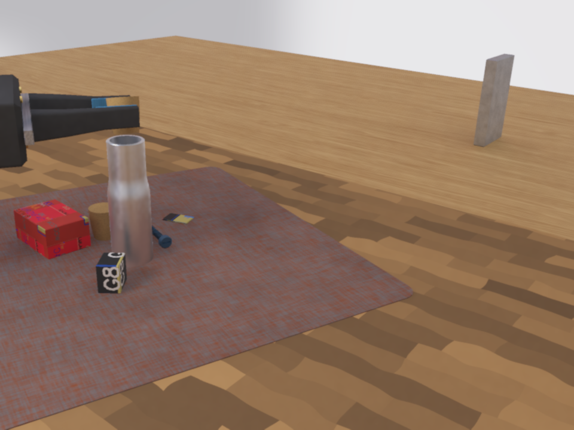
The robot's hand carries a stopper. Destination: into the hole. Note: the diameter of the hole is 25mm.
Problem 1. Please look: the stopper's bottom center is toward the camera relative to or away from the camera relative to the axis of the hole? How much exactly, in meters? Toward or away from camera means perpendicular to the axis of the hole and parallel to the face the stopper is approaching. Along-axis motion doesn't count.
Can't tell exactly from this view: probably between 0.0050 m toward and 0.0070 m away. A closer look or another angle would help.

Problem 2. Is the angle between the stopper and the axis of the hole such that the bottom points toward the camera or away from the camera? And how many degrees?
14° toward

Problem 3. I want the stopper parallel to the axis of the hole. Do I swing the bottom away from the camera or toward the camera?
Away
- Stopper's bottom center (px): (126, 133)
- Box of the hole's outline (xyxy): [109, 135, 141, 144]
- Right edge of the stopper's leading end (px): (139, 132)
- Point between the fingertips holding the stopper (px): (134, 110)
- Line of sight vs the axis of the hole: 74°
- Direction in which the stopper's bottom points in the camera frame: [0.07, 0.98, 0.17]
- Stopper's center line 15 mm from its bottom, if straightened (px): (125, 114)
